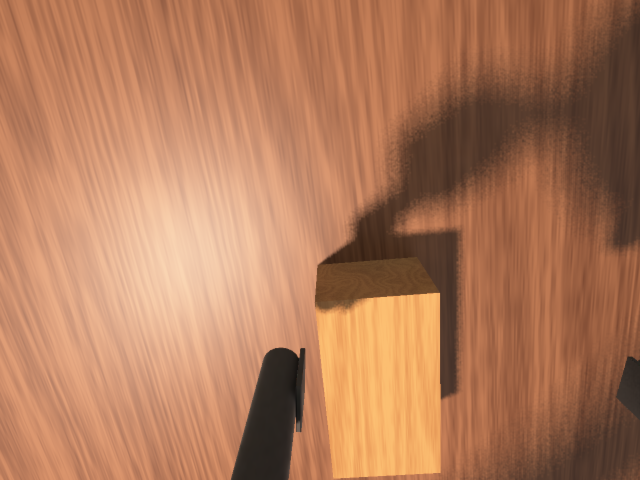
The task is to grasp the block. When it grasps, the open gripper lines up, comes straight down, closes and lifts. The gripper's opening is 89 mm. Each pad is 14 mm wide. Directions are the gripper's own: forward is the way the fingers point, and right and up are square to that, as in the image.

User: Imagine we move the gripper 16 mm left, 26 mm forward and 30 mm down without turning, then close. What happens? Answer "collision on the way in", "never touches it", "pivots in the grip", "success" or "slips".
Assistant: never touches it
